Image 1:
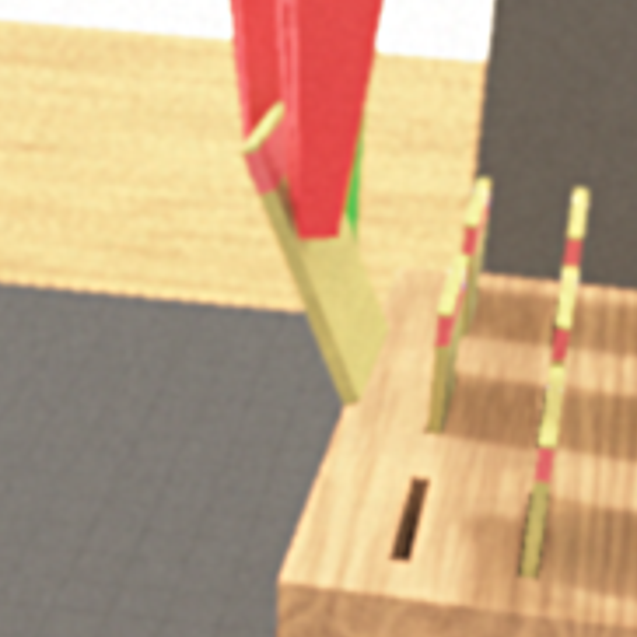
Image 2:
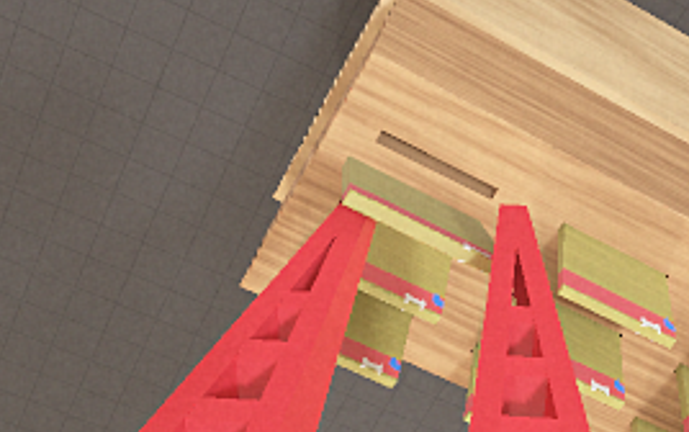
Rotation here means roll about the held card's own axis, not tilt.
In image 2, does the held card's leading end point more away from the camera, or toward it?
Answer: Away
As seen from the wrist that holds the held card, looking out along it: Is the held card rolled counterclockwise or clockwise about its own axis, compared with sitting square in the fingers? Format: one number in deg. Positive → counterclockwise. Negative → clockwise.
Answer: -25
